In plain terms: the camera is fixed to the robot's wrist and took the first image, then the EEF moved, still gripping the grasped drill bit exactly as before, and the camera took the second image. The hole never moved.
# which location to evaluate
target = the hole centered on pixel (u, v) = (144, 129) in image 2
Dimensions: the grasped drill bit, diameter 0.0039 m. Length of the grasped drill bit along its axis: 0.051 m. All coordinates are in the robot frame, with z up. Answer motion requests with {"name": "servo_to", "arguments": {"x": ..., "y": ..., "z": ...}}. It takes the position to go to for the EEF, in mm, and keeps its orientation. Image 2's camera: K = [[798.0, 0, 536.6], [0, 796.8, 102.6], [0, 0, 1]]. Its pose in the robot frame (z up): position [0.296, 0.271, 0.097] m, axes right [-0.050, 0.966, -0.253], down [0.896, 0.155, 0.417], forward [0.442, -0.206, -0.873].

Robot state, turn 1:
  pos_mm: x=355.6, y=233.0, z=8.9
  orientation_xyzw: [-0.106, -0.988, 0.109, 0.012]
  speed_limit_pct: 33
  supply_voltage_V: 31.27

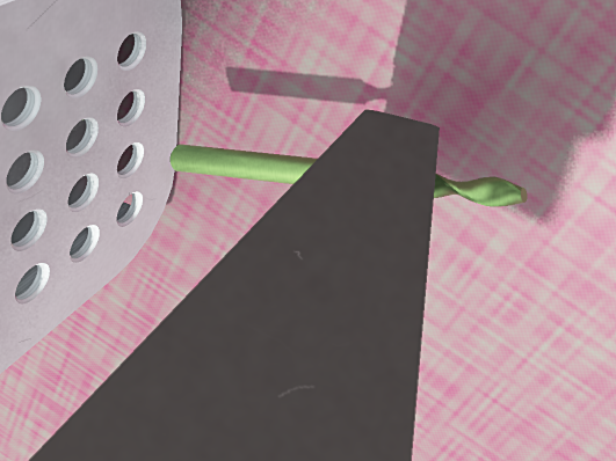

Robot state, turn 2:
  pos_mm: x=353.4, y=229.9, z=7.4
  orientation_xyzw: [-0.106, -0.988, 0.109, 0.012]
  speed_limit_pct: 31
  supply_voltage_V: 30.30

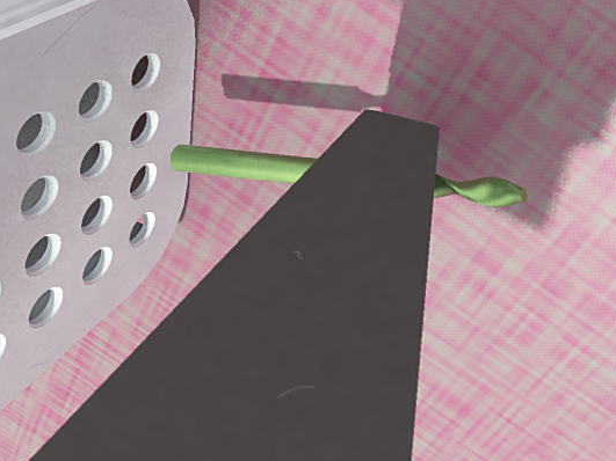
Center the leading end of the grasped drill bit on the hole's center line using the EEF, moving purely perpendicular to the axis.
{"name": "servo_to", "arguments": {"x": 352.3, "y": 230.1, "z": 5.6}}
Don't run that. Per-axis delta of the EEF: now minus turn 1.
x=-2.2, y=-3.1, z=-1.5
